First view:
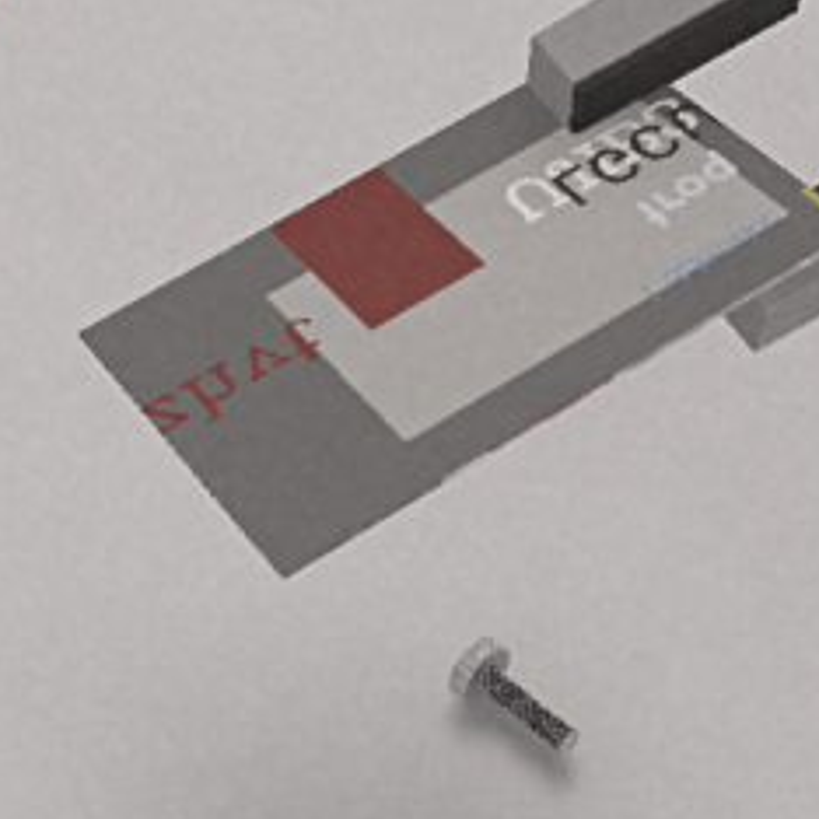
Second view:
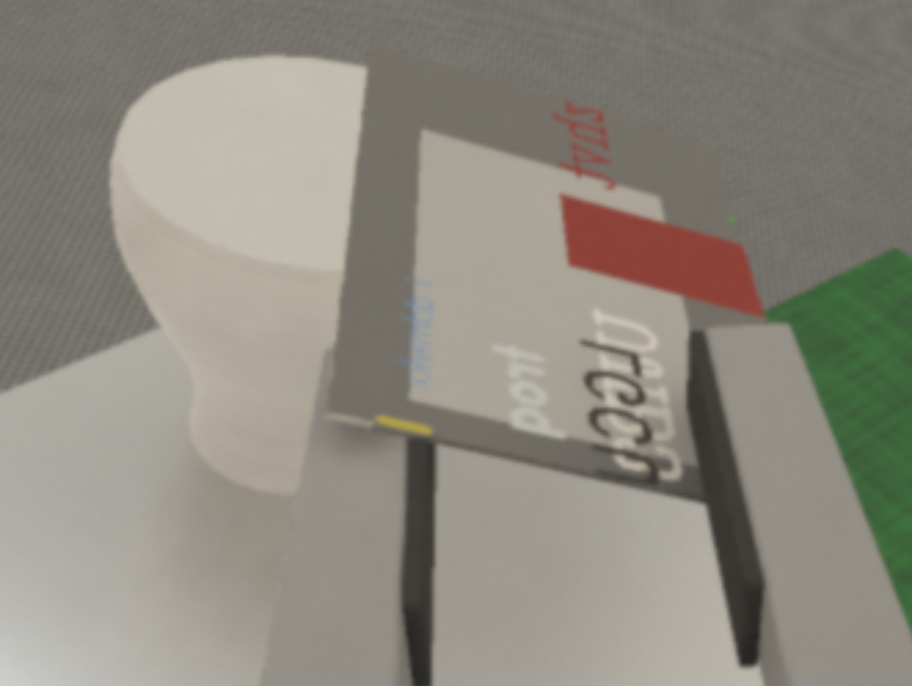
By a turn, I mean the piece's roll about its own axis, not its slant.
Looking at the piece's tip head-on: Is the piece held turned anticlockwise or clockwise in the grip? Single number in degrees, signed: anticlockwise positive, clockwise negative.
21
